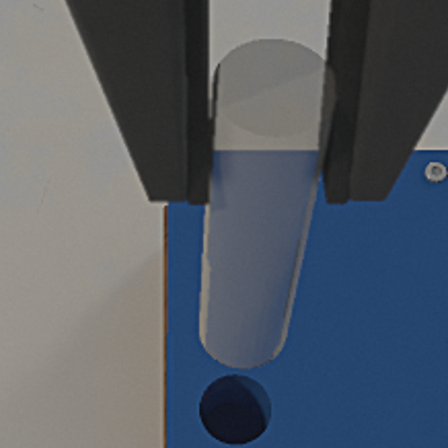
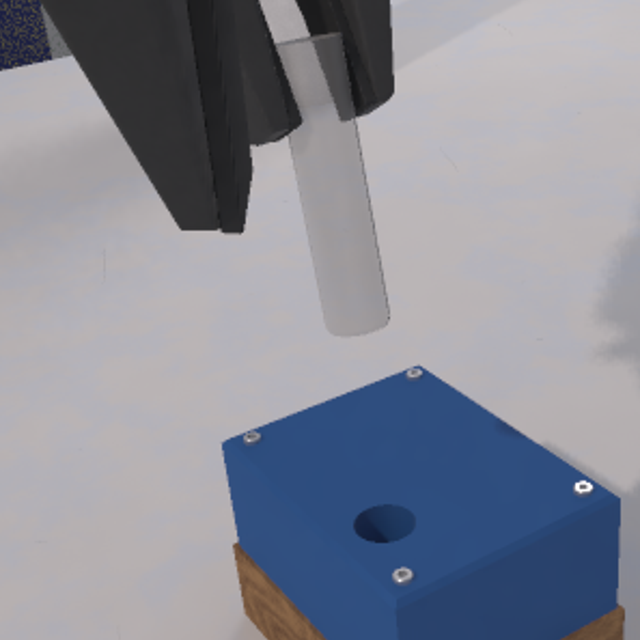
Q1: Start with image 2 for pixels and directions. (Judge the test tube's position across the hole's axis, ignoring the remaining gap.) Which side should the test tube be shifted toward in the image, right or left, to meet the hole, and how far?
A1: Right, 1.4 mm
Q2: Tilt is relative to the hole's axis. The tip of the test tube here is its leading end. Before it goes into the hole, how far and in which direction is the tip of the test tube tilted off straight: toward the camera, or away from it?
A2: 10° toward the camera
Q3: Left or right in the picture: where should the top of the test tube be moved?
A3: Right
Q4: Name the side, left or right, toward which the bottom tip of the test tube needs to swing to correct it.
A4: left
